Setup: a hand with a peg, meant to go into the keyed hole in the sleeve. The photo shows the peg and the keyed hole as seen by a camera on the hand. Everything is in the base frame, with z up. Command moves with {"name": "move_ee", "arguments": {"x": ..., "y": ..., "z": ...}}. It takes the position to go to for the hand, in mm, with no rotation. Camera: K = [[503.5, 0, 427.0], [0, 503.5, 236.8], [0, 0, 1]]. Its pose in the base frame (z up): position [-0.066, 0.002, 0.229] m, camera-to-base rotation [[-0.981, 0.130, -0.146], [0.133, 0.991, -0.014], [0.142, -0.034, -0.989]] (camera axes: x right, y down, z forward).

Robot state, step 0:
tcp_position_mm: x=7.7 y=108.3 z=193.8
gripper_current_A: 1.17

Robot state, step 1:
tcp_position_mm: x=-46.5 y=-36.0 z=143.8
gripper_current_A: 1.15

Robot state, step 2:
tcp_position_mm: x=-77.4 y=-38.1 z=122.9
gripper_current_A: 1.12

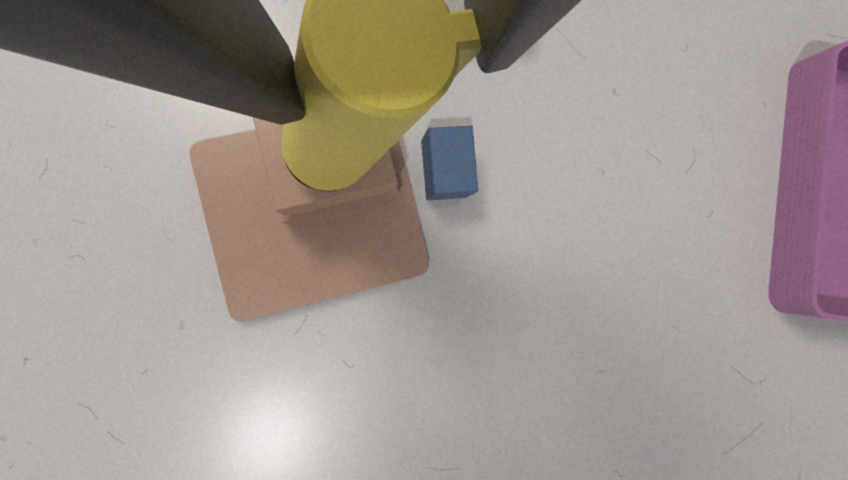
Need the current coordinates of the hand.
x=-77.4 y=-38.1 z=122.9
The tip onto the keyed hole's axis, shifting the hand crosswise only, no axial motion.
{"name": "move_ee", "arguments": {"x": -76.7, "y": -39.3, "z": 122.9}}
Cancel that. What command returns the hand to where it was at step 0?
{"name": "move_ee", "arguments": {"x": 7.7, "y": 108.3, "z": 193.8}}
